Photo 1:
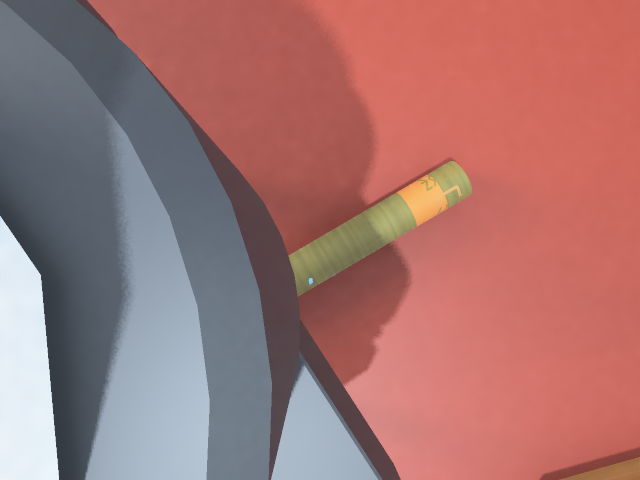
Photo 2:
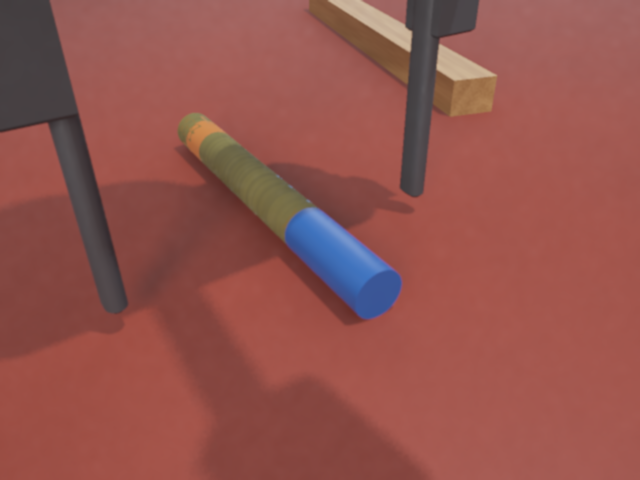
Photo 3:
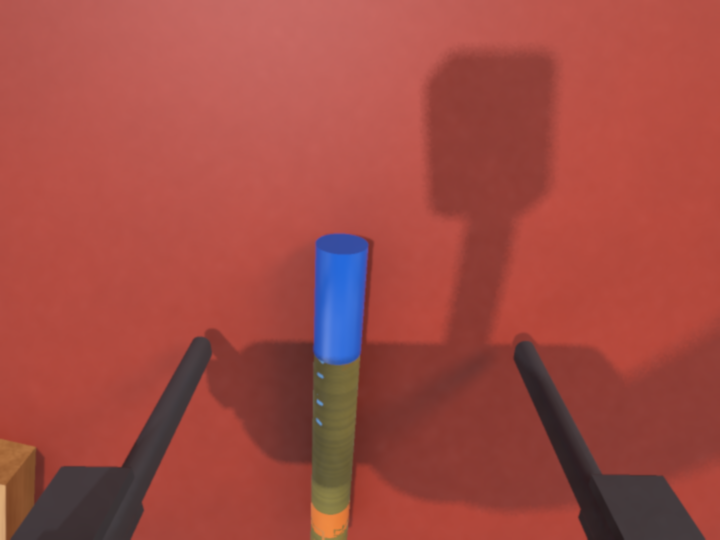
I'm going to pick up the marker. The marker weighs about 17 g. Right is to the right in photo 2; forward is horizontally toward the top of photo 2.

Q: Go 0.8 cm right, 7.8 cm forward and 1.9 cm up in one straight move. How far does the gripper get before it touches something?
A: All the way
